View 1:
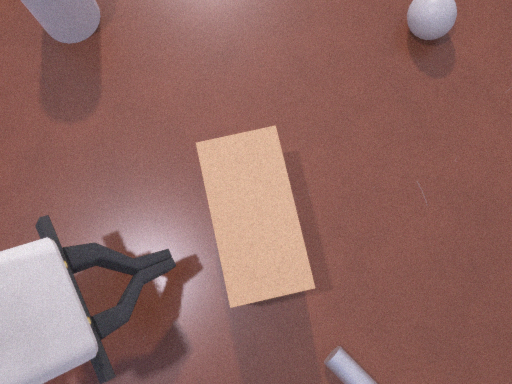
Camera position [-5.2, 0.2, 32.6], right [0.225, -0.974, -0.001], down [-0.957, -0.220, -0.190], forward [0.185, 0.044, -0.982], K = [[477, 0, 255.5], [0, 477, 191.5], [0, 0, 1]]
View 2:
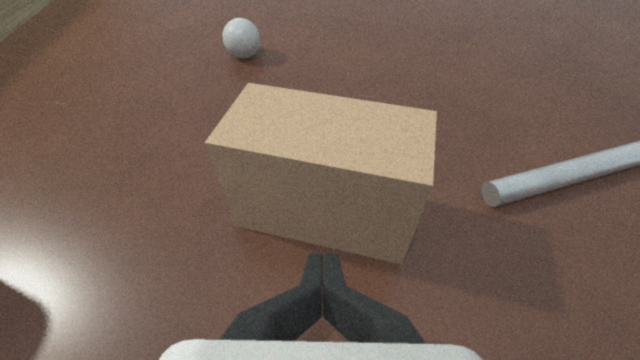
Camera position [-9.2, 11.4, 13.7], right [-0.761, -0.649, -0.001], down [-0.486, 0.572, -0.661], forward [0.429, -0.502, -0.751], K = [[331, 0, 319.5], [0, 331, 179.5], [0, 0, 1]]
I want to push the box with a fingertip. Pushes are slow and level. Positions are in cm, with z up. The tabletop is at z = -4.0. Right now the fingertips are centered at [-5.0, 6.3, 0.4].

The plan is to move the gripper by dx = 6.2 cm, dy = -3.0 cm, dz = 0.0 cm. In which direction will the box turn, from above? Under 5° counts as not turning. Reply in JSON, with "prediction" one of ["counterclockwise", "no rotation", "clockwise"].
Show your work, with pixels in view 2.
The push goes from [323, 268] to [273, 164].
In view 2, it goes mostly up.
The center of mass is at [325, 173]. Projected to the push's height, it's at [325, 163].
The push's line passes left of the center of mass.
Pushing up, left of the center of mass, turns it clockwise.
Answer: {"prediction": "clockwise"}
